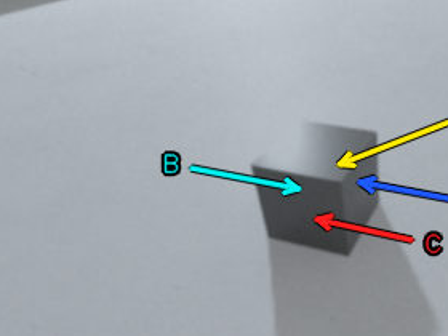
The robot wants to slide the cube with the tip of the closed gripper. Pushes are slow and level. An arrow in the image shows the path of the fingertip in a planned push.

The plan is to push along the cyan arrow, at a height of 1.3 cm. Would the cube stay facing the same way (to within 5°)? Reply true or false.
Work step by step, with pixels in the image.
The push goes from [192, 168] to [298, 188].
In the image, it goes mostly right.
The center of mass is at [321, 185]. Projected to the push's height, it's at [322, 194].
The push's line passes through the center of mass.
Pushing right, through the center of mass, slides it with almost no turn.
Answer: true
